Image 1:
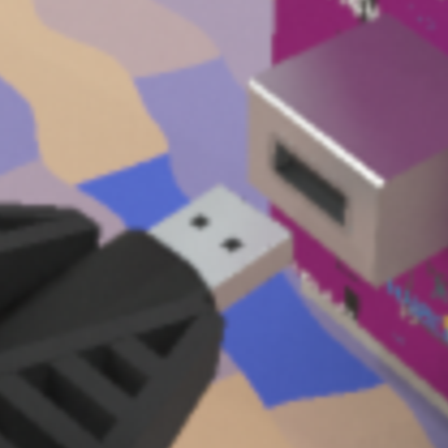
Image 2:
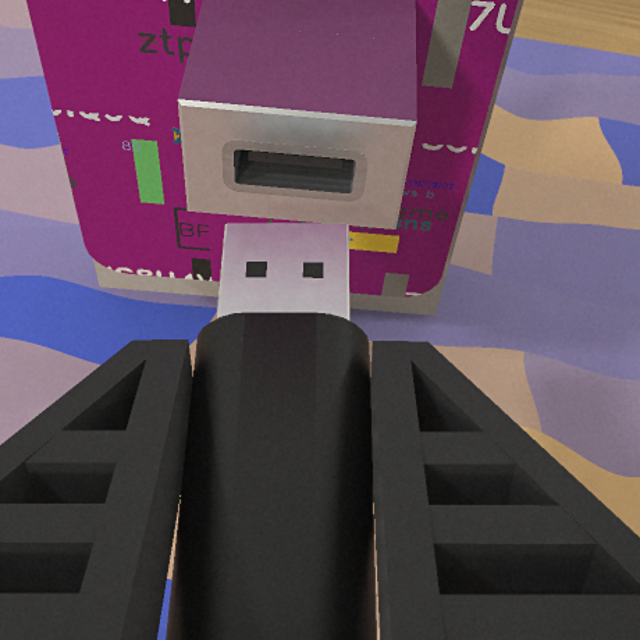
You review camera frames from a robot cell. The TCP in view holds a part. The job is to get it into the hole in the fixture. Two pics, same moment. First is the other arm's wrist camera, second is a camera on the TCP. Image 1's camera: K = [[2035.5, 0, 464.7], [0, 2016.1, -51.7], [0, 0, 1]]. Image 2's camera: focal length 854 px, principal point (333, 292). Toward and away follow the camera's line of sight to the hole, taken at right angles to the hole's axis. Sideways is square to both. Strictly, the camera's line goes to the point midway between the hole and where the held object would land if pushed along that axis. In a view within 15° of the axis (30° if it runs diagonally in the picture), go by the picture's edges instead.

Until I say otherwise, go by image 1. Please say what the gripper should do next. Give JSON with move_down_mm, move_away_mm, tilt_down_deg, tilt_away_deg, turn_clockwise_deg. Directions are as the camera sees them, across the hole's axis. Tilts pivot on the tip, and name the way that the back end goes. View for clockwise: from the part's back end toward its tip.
{"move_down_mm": -1.0, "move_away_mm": -1.2, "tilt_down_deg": -5, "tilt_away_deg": -1, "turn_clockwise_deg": 4}
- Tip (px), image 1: (257, 222)
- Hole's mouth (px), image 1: (309, 183)
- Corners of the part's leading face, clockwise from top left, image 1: (219, 182), (292, 231), (295, 262), (223, 212)
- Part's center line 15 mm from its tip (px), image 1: (151, 293)
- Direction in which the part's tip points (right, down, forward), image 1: [0.69, -0.43, 0.58]
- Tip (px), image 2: (287, 235)
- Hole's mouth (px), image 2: (294, 171)
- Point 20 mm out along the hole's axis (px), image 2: (276, 330)
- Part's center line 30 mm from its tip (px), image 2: (276, 536)
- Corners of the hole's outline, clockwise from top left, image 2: (233, 148), (356, 159), (352, 193), (234, 183)
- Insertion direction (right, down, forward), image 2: [0.05, -0.79, 0.62]
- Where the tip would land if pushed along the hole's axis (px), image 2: (293, 183)
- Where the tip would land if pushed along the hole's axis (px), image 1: (309, 194)
